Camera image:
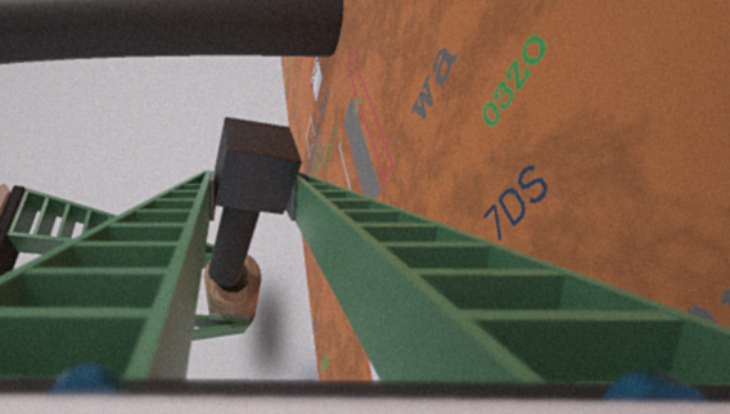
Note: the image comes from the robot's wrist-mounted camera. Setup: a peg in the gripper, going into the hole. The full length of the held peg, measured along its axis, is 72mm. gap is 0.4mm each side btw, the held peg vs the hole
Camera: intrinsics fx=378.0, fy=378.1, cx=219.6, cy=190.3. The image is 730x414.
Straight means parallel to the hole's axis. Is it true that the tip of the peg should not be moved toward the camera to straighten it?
Yes
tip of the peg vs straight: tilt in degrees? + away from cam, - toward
-19°
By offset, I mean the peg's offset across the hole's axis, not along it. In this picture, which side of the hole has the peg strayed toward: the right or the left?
It has strayed toward the left.
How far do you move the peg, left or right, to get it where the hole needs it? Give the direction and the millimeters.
4 mm right
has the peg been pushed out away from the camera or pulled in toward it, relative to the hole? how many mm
pulled in toward the camera, 1 mm
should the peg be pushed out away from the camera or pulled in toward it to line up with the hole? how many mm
pushed out away from the camera, 1 mm
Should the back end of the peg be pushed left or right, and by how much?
Left, 11°
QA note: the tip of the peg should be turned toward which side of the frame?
Right
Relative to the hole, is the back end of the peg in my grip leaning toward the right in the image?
Yes
